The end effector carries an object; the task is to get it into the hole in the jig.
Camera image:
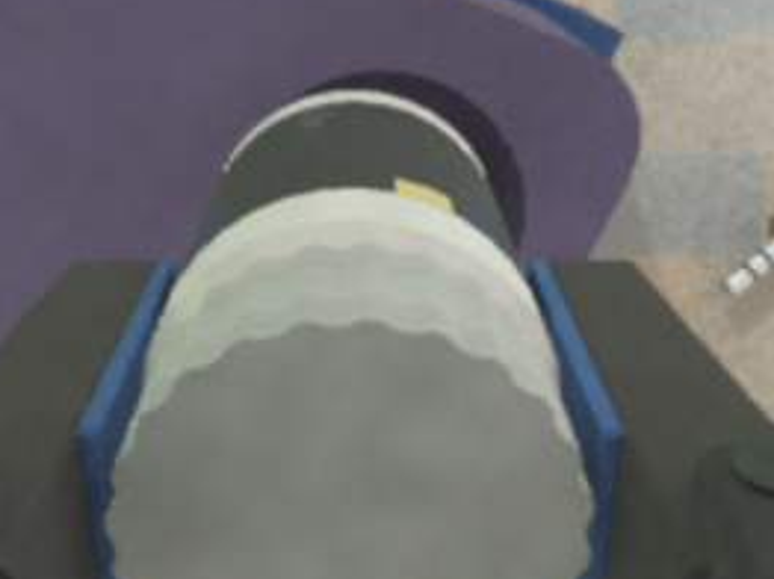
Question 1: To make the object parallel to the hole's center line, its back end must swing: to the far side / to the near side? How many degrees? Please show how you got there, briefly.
Leading end at [353, 227]
50 mm back along its center line: [350, 487]
If it were straight, that would be at [372, 488]
The difference has a component of 2.7 px to the near side
At about 13.51 px/mm, that's 2.7 / 13.51 = 0.2 mm
Its back end leans asin(0.2 / 50) = 0° that way
So: 0°
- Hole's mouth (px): [379, 219]
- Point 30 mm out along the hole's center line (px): [395, 336]
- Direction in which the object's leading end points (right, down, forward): [0.00, -0.42, 0.91]
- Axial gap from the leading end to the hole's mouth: 2.6 mm
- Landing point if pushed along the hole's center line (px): [352, 219]
